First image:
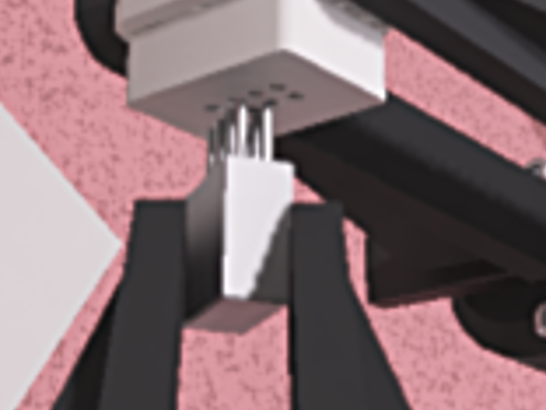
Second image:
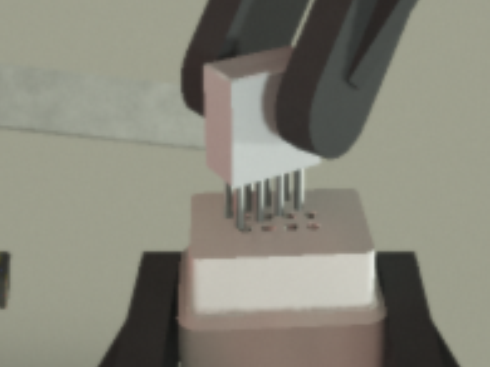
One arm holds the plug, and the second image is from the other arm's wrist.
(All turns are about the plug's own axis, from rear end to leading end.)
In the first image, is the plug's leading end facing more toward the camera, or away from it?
Away
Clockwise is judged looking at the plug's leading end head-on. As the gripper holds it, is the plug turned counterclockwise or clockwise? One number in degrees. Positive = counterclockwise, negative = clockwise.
20
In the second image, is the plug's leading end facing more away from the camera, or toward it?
Away
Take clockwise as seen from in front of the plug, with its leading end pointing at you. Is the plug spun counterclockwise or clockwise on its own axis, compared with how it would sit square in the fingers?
Counterclockwise
